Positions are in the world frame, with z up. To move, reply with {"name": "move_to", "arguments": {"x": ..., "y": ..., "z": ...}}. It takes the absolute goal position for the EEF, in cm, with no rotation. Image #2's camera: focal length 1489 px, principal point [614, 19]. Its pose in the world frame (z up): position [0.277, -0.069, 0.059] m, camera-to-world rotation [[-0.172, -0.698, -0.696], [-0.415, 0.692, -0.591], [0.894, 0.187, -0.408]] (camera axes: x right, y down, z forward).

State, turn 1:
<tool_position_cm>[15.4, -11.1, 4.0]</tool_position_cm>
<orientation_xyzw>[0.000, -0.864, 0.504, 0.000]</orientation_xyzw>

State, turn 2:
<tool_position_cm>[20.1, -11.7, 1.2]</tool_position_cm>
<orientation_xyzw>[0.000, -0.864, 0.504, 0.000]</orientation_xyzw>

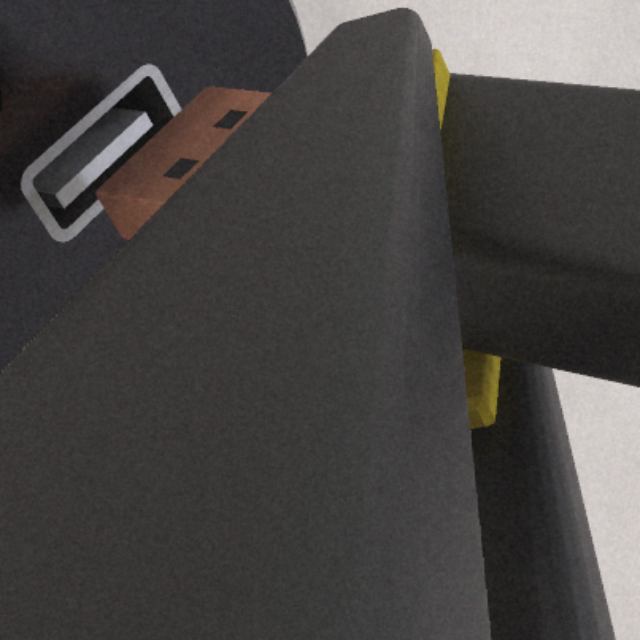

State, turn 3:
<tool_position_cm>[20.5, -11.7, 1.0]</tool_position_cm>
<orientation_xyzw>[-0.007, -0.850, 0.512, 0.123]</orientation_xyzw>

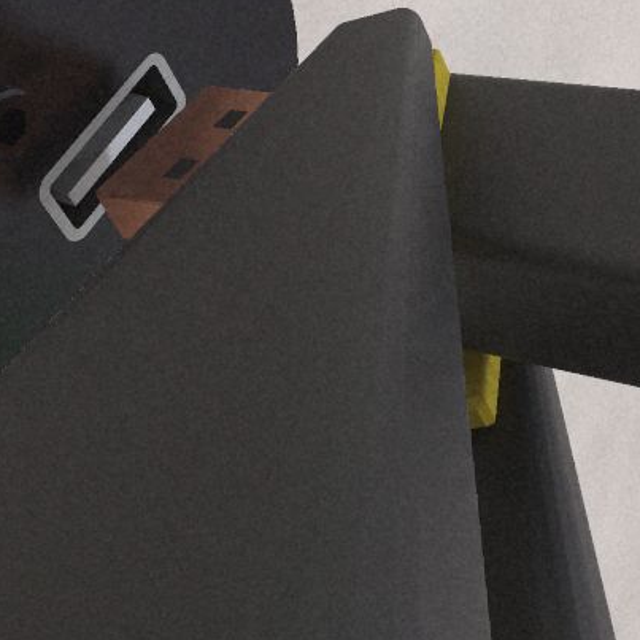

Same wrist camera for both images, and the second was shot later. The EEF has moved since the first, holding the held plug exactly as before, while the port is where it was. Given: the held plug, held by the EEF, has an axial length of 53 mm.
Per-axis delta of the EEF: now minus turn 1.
[5.1, -0.6, -3.0]
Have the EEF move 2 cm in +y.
{"name": "move_to", "arguments": {"x": 20.5, "y": -9.7, "z": 1.0}}
